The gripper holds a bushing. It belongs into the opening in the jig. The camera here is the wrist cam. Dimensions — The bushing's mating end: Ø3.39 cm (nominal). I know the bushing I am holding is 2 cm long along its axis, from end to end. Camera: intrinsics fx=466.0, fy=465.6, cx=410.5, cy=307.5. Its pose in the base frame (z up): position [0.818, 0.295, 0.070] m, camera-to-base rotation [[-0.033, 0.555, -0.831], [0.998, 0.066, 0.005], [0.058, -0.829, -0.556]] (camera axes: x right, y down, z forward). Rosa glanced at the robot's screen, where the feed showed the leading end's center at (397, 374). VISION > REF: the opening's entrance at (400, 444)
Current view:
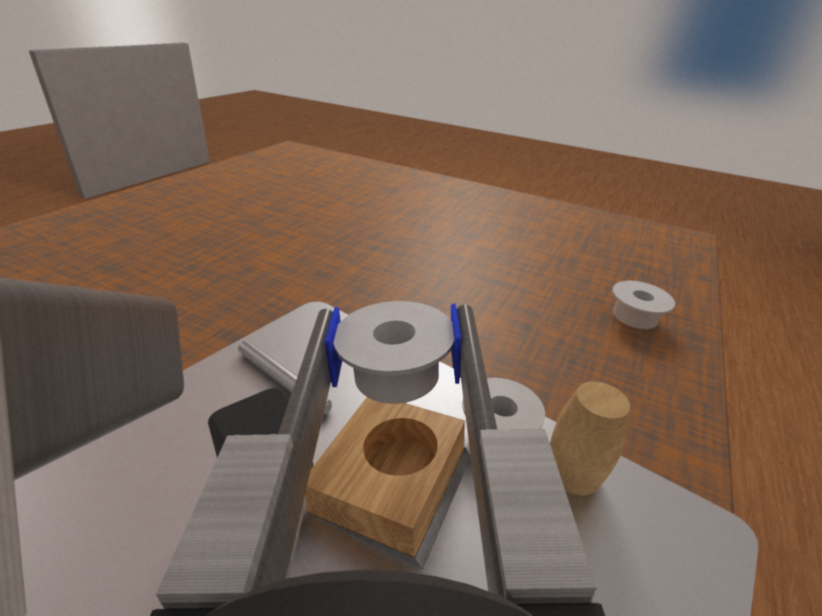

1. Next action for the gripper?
Shift the bushing 1.52 cm to the far side. Then guide it straight in.

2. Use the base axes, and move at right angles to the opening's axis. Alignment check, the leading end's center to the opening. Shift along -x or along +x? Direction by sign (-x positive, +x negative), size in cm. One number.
1.51

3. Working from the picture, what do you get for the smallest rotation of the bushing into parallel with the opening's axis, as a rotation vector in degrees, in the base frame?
[0, 0, 0]

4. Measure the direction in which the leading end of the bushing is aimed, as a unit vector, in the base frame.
[0.04, 0.10, -0.99]

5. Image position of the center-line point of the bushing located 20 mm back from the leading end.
(394, 332)

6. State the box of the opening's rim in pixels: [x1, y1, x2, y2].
[363, 417, 437, 475]

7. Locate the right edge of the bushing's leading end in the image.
(439, 371)

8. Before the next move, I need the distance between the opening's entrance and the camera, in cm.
23.8 cm

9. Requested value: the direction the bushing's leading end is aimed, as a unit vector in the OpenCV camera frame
[0.04, 0.85, 0.52]

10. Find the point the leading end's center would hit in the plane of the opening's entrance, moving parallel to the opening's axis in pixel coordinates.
(403, 470)
